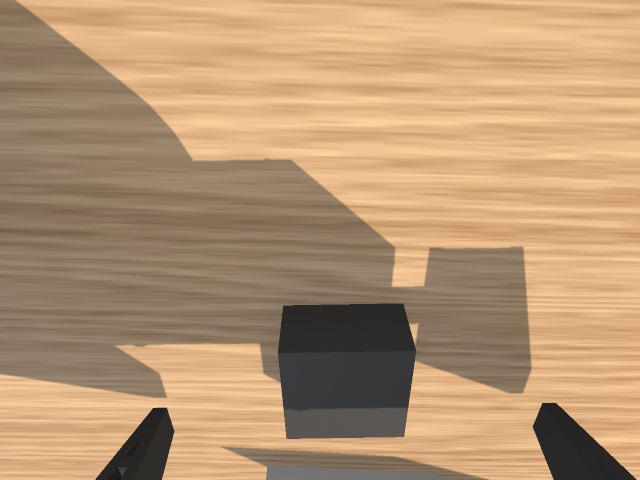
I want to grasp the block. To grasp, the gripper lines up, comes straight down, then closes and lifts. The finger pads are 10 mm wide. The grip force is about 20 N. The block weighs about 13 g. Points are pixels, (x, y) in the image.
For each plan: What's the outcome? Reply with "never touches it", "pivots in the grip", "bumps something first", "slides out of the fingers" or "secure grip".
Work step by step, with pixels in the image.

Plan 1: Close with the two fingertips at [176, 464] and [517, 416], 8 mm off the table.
Way in: clear.
Between the pads: nothing. They close 5 mm to the side of it.
Answer: never touches it
